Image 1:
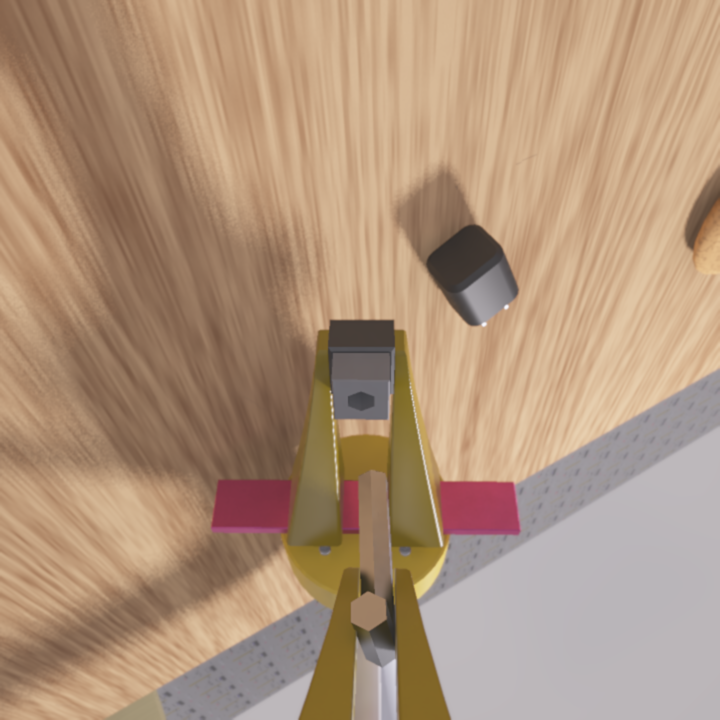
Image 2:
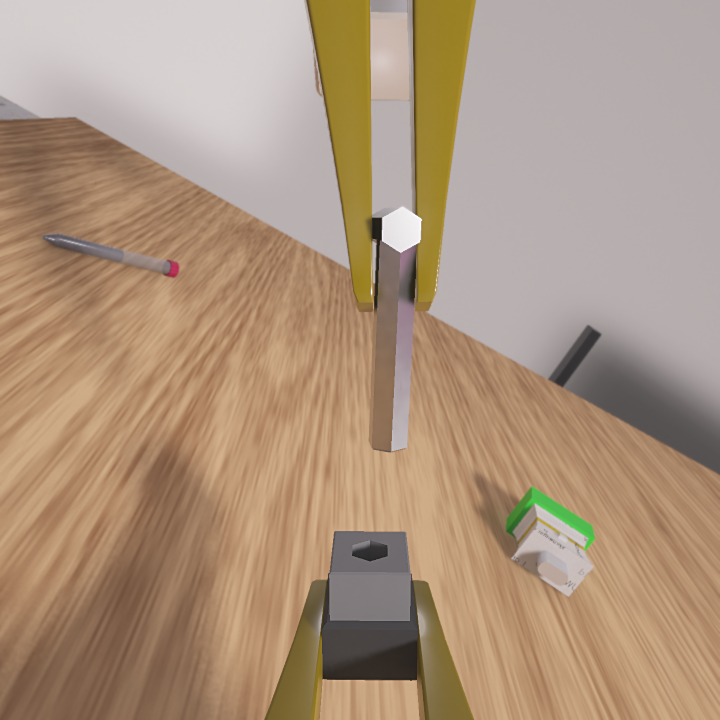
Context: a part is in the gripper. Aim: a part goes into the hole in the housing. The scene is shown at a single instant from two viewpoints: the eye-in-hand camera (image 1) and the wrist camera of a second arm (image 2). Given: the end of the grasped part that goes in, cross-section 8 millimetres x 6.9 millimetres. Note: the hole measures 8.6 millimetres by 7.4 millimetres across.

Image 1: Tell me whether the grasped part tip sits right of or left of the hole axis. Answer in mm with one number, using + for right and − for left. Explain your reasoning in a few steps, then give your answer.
Tip at (372, 477), hole at (361, 401)
Gap along the axis ≈ 23.9 mm
Pushed straight in, it lands at (373, 406)
Its miss has a component of 12.0 px right
Scale that way ≈ 3.55 px/mm
Offset = 12.0 / 3.55 = 3.4 mm
Answer: 3.4
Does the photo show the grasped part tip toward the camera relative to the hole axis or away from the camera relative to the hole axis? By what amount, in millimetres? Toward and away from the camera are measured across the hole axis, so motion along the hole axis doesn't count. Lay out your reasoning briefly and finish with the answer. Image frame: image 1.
Image 1: tip at (372, 477), hole at (361, 401)
Image 2: tip at (387, 446), hole at (370, 550)
Let g be the gap along the axis, d the offset away from image 1's camera, and s the offset to the right in image 1
s ≈ 3.4 mm
In image 1 it looks 19.5 mm out along the axis: 0.76 g + 0.65 d - 0.01 s = 19.5
In image 2 it looks 19.6 mm out along the axis: 0.87 g - 0.5 d - 0.01 s = 19.6
Solving: g = 23.8 mm, d = 2.2 mm
Answer: 2.2 mm away
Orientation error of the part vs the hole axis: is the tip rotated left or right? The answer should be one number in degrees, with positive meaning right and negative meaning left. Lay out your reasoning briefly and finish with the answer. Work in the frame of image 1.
Tip at (372, 477)
30 mm back along its center line: (377, 588)
If it were straight, that would be at (372, 589)
The difference has a component of 4.6 px right
At about 4.44 px/mm, that's 4.6 / 4.44 = 1.0 mm
Its back end leans asin(1.0 / 30) = 2° that way, so its tip points left
Answer: -2
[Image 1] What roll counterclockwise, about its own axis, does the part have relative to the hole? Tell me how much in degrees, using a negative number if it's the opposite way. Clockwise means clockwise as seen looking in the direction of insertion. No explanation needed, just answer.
9
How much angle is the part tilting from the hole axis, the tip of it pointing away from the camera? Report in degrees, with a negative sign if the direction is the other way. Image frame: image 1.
2
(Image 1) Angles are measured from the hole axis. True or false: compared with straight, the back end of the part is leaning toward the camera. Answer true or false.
true
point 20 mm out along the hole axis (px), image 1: (359, 460)
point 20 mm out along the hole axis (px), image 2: (370, 460)
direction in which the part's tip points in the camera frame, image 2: [-0.03, 0.98, 0.21]
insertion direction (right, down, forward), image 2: [0.00, 0.97, 0.24]
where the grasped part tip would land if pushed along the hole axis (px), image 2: (386, 556)
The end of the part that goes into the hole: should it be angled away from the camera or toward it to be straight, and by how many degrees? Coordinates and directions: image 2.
Away from the camera, 2°
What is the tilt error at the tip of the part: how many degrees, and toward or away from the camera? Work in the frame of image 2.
2° toward the camera
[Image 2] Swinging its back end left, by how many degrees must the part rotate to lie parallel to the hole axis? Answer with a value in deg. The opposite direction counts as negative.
2
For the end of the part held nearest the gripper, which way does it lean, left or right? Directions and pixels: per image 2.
right
